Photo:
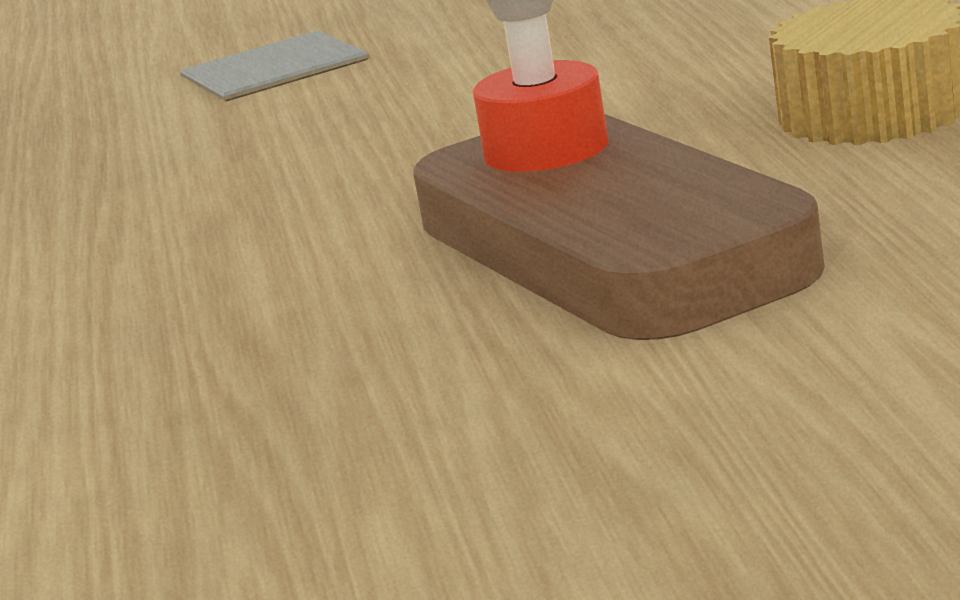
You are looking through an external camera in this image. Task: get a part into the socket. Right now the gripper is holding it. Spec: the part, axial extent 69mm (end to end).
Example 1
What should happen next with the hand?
It's lined up and straight, so push it straight in.

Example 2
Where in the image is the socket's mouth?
[534, 79]

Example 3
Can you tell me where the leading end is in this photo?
[534, 78]

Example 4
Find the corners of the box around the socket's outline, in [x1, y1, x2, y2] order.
[512, 72, 557, 87]

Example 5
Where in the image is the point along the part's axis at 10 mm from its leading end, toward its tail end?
[525, 21]

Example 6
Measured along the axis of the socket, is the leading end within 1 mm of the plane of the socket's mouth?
yes

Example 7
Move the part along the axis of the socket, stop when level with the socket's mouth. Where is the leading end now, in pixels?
[534, 79]

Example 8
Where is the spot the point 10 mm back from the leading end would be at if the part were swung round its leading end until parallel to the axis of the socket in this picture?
[525, 21]
